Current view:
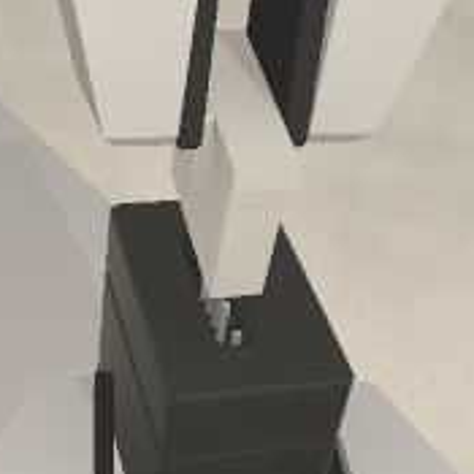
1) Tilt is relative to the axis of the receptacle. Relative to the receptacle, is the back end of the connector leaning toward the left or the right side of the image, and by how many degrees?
Toward the right side, 1.6 degrees
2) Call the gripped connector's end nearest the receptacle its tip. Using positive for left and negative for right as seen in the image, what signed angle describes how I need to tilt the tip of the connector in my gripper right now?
-1.6°
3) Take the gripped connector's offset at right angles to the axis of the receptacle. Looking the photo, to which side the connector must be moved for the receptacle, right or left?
Right
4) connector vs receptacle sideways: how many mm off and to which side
1.7 mm, left
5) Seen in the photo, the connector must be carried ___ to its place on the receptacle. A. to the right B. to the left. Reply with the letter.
A
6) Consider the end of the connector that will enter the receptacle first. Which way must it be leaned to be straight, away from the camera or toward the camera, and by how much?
Toward the camera, 8.7°
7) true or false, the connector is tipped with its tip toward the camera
false
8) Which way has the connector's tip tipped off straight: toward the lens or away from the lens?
Away from the lens, by 8.7°.
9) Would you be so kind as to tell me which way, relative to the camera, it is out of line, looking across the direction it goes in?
Toward the camera
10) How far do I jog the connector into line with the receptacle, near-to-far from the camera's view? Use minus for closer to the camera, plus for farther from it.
+3.4 mm
